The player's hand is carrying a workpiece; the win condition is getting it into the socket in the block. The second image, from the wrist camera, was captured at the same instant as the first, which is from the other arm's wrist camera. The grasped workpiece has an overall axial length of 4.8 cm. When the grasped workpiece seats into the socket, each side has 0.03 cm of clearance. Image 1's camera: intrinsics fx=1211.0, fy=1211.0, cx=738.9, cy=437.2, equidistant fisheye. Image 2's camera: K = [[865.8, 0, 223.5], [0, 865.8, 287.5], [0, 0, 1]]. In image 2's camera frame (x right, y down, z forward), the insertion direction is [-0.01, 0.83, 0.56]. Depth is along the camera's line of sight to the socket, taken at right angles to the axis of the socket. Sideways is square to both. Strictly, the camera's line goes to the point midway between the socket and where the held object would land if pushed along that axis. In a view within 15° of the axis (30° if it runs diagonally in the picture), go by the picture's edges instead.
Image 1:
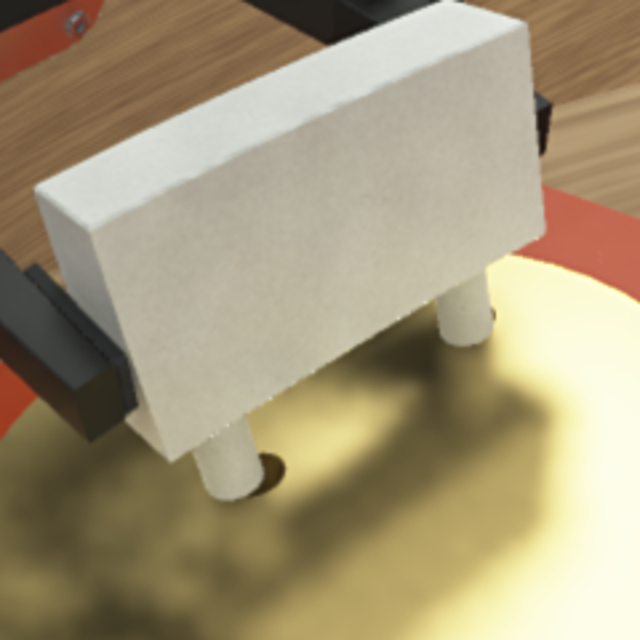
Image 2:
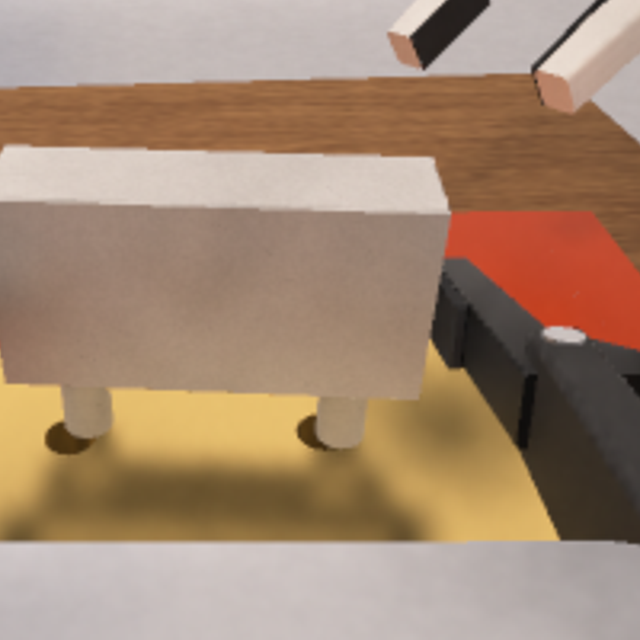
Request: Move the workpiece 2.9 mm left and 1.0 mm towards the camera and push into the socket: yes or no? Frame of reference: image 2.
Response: No. Roll the workpiece 5° counterclockwise, as seen from its top. Then make that move, and push it straight in.

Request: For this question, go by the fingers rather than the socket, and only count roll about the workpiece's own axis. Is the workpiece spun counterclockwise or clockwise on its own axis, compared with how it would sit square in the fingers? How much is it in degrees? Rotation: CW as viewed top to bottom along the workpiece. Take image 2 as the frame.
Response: clockwise, 4°

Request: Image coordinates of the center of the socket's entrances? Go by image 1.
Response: (366, 391)

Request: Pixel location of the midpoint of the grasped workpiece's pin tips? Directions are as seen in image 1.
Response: (356, 402)

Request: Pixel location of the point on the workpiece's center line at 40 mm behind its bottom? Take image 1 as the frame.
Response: (301, 152)

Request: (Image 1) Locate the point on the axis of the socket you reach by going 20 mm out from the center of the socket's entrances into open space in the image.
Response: (340, 275)

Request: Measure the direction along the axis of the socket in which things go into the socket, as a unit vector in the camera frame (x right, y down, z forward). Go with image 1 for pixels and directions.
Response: [-0.01, 0.75, 0.66]

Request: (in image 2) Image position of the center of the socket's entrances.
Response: (197, 434)

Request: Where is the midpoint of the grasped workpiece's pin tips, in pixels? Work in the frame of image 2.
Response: (213, 428)

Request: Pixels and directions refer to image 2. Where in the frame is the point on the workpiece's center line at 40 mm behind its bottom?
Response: (213, 226)

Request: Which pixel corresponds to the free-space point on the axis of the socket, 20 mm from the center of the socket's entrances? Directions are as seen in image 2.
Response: (195, 341)

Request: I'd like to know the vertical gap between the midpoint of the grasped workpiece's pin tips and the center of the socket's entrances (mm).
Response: 0.2 mm

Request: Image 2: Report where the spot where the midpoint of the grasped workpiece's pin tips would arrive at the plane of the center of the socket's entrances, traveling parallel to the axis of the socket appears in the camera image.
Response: (213, 429)

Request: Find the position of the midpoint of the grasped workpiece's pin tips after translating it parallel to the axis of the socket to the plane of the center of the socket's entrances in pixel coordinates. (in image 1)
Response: (356, 404)

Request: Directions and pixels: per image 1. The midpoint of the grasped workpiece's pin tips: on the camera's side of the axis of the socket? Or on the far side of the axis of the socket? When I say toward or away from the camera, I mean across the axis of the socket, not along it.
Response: camera's side

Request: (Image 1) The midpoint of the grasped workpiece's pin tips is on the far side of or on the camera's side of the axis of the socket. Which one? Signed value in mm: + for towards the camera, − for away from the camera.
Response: 2.4
